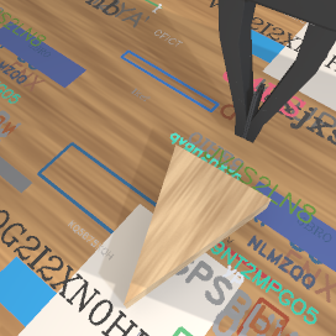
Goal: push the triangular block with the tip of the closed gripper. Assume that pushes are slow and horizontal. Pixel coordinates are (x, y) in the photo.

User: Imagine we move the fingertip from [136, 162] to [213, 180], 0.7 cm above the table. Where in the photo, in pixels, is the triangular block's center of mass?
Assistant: [192, 215]

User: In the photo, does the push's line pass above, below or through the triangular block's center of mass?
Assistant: Above it

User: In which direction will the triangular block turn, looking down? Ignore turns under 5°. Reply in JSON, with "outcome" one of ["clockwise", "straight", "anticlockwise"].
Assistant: {"outcome": "clockwise"}
